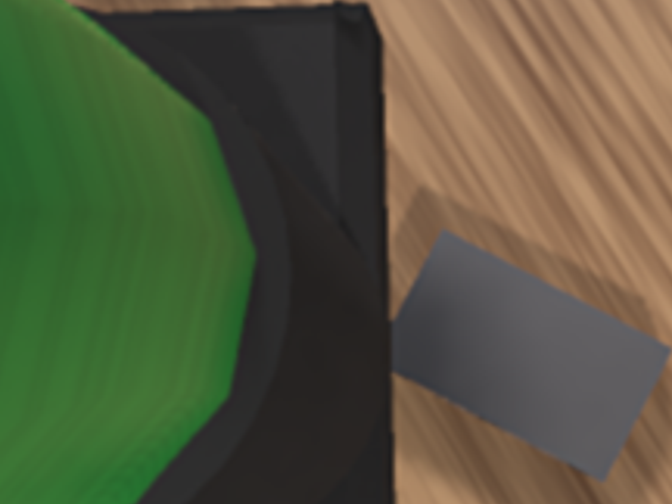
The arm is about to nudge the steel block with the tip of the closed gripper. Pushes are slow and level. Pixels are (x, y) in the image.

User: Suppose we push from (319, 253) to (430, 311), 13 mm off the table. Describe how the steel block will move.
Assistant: It slides along with almost no turn.
